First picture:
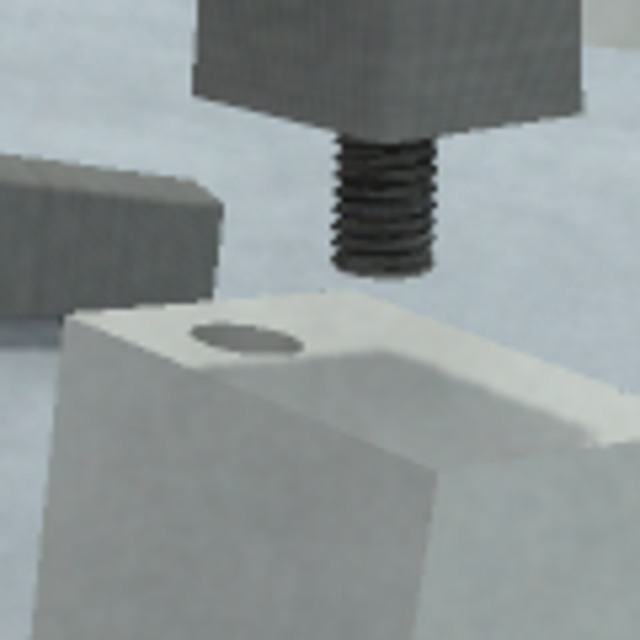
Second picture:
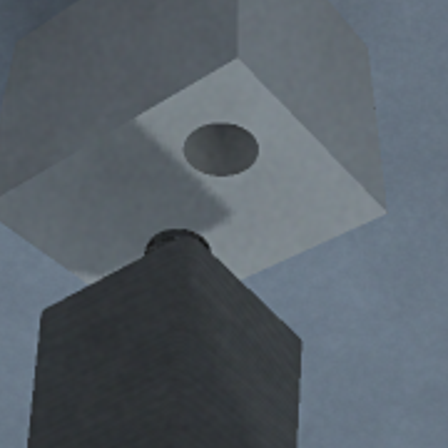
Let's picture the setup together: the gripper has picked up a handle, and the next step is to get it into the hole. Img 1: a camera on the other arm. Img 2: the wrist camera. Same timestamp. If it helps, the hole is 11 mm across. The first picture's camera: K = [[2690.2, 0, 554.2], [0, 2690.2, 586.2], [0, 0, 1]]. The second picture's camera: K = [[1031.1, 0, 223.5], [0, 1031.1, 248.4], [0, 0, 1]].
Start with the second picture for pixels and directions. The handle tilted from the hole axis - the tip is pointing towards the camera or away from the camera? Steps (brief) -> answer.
Tip at [178, 251]
30 mm back along its center line: [166, 417]
If it were straight, that would be at [169, 431]
The difference has a component of 12.7 px towards the camera
At about 3.92 px/mm, that's 12.7 / 3.92 = 3.2 mm
Its rear end leans asin(3.2 / 30) = 6° that way, so its tip points away from the camera
Final answer: away

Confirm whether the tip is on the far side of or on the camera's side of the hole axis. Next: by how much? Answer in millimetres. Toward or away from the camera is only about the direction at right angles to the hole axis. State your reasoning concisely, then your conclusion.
The second picture: tip at [178, 251], hole at [221, 150]
The first picture: tip at [382, 267], hole at [247, 339]
Let g be the gap along the axis, d the offset away from the second picture's camera, and s the offset to the right in the second picture
s ≈ -5.7 mm
In the second picture it looks 14.8 mm out along the axis: 0.71 g + 0.7 d + 0.02 s = 14.8
In the first picture it looks 11.6 mm across the axis (right is positive): 1.0 d - 0.08 s = 11.6
Solving: g = 10.0 mm, d = 11.1 mm
Final answer: 11.1 mm to the far side
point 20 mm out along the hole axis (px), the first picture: [273, 133]
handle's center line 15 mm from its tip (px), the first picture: [387, 107]
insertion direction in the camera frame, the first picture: [-0.16, 0.93, 0.32]
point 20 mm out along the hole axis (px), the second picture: [219, 258]
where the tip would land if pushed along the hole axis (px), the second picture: [181, 200]
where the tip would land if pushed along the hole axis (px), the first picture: [367, 368]

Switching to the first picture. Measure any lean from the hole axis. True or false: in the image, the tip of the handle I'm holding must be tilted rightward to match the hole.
False

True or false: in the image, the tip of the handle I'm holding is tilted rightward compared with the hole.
True
